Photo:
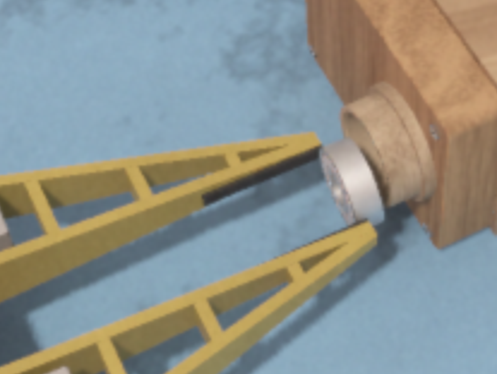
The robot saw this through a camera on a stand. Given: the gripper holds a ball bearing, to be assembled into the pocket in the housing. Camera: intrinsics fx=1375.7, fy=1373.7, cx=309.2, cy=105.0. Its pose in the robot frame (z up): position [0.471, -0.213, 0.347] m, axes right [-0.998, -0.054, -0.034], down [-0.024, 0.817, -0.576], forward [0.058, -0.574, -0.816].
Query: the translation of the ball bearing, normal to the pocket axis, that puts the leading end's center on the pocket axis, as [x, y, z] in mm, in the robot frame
[2.8, -4.9, 1.2]

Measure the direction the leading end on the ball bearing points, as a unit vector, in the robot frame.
[-0.90, -0.44, 0.04]

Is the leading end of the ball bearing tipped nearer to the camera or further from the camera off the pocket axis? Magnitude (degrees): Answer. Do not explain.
nearer, 4°

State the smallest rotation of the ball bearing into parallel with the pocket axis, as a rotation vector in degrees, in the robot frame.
[1, -2, 3]

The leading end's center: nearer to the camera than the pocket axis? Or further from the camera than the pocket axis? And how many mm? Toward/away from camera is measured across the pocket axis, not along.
Hard to tell from this view: somewhere between 11.0 mm nearer and 1.0 mm further. A closer look or another angle would help.

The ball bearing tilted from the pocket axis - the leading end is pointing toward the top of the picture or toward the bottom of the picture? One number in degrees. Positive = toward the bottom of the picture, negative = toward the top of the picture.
2

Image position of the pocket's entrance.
(365, 157)

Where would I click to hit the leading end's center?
(364, 179)

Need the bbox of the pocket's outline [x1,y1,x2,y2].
[344, 114, 387, 199]

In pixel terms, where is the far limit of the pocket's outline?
(355, 162)

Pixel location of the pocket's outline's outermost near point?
(376, 151)

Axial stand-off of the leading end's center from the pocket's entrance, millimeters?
3.2 mm

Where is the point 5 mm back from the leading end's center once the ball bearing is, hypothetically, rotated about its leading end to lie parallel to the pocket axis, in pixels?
(348, 187)
